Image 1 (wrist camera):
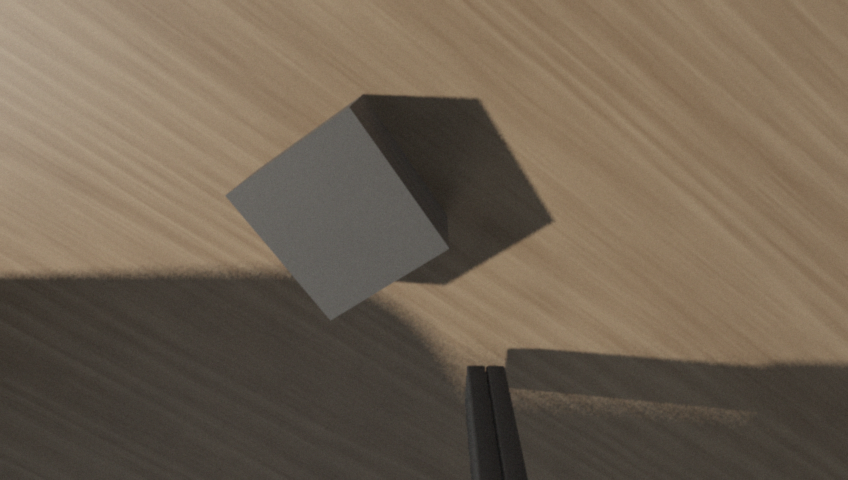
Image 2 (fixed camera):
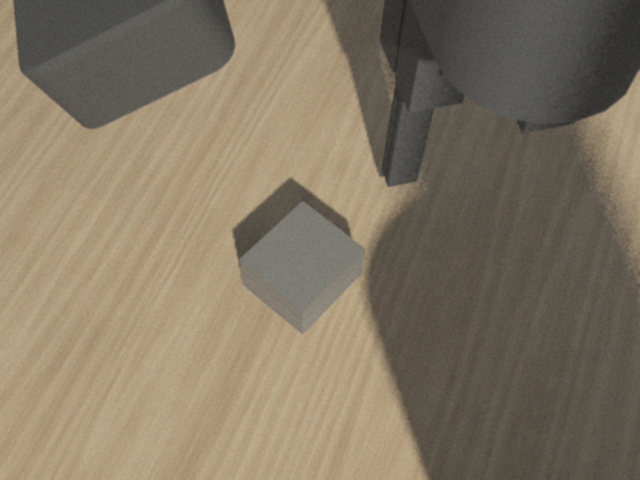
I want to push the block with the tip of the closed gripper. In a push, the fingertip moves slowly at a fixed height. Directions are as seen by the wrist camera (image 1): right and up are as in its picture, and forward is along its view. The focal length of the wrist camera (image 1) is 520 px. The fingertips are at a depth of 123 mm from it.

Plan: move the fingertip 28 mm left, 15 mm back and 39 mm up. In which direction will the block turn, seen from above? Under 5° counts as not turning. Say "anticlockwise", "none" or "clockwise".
none

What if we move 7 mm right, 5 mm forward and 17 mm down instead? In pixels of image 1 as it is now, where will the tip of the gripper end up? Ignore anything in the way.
[509, 449]

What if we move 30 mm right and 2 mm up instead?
[610, 374]

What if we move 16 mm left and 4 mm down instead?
[416, 401]

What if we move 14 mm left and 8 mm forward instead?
[423, 373]
